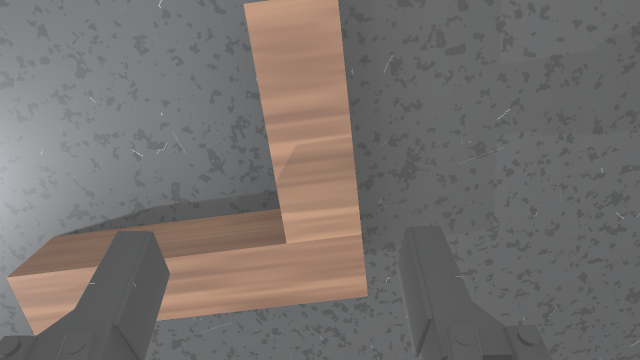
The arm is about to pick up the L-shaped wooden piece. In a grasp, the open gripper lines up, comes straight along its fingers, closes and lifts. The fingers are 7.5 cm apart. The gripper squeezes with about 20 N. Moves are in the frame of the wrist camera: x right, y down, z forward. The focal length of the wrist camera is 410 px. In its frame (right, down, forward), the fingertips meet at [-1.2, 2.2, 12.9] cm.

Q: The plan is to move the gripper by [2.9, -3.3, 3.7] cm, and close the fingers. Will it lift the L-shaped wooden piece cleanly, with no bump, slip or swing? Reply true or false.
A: true

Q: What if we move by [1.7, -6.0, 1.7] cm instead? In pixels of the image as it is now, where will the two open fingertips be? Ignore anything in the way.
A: [227, 74] and [437, 72]

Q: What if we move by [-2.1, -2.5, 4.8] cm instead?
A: [157, 174] and [331, 171]

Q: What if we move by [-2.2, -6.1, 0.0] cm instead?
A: [92, 57] and [331, 55]

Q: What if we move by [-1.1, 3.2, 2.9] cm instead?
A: [162, 323] and [357, 319]
